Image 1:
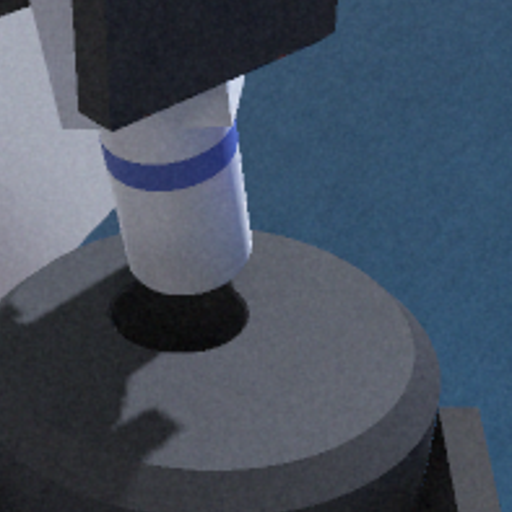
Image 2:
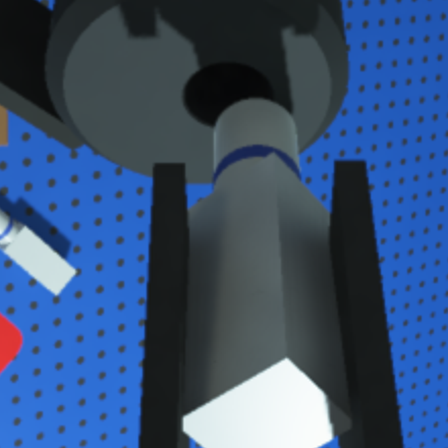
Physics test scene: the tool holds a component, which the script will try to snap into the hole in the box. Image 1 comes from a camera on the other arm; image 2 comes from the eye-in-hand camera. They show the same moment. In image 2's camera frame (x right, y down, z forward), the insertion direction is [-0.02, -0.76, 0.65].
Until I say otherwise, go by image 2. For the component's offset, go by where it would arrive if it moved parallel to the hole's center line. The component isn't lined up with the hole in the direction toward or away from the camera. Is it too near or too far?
Too far
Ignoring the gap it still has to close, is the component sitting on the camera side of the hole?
No
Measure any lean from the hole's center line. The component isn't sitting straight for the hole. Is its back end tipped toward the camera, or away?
Toward
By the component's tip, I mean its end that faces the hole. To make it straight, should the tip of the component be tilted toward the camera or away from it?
The tip should be tilted 13° toward the camera.
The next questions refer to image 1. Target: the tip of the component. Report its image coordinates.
(190, 254)
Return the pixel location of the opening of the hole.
(178, 311)
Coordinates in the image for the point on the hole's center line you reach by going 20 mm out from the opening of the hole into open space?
(185, 87)
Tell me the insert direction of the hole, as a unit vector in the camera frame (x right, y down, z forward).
[-0.02, 0.75, 0.66]
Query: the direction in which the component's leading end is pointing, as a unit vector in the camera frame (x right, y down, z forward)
[0.15, 0.63, 0.76]
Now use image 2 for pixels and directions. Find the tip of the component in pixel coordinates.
(255, 132)
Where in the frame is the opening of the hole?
(227, 96)
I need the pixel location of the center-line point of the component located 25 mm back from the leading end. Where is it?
(259, 253)
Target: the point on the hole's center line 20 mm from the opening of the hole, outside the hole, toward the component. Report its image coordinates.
(229, 216)
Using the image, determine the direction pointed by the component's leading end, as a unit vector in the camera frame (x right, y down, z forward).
[-0.01, -0.60, 0.80]
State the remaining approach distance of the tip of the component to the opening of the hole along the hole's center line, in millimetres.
2.2 mm
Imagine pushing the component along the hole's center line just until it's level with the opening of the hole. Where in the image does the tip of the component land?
(254, 120)
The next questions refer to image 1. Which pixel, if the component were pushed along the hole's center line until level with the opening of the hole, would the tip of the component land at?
(189, 275)
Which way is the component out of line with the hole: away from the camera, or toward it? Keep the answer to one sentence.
It is out of line away from the camera.
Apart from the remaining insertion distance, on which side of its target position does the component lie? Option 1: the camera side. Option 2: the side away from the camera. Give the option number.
2
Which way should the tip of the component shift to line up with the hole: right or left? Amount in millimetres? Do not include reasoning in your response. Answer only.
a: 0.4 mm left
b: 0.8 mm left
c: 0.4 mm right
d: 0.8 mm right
b
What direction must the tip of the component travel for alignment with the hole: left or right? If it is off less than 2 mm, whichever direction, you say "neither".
neither
